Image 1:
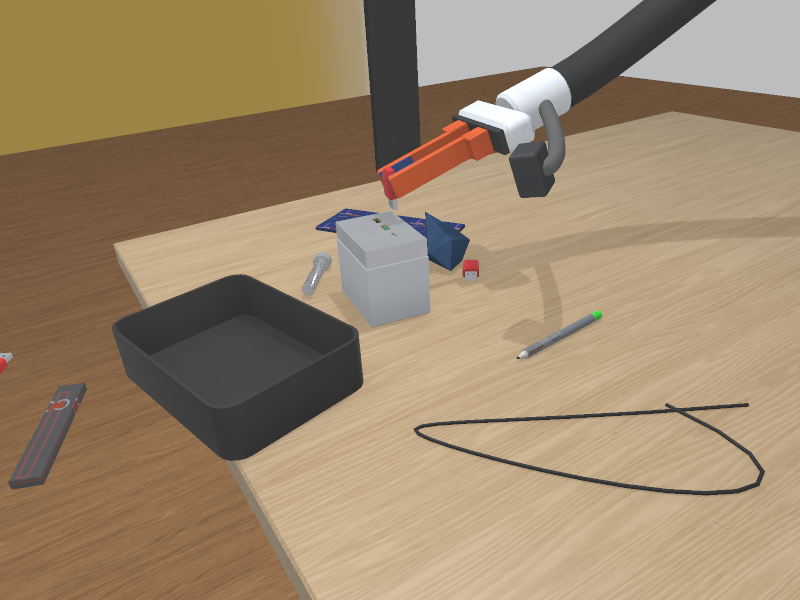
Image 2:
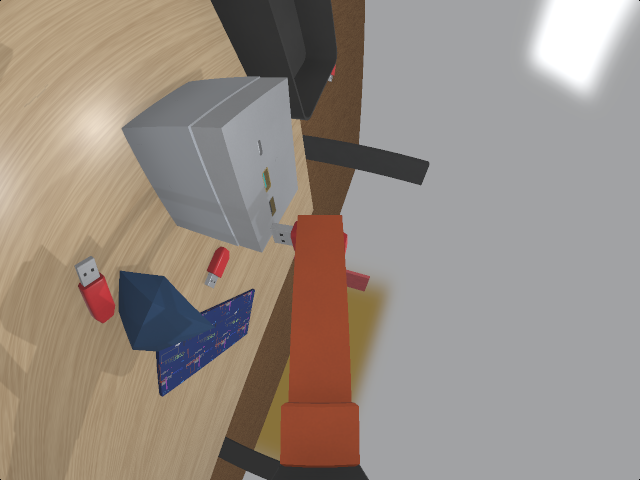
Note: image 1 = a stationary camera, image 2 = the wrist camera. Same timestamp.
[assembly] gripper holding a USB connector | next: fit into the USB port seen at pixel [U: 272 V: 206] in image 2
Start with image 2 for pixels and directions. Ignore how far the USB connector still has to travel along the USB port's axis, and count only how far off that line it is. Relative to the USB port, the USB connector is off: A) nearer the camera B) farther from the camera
A
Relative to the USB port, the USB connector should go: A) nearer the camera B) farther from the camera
B
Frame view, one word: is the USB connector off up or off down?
down
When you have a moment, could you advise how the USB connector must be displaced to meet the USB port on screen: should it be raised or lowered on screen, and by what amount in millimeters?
Raised, 14.0 mm
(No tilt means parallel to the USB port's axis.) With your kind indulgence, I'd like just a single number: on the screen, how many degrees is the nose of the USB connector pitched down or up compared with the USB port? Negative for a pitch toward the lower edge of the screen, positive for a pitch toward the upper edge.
-5.6°
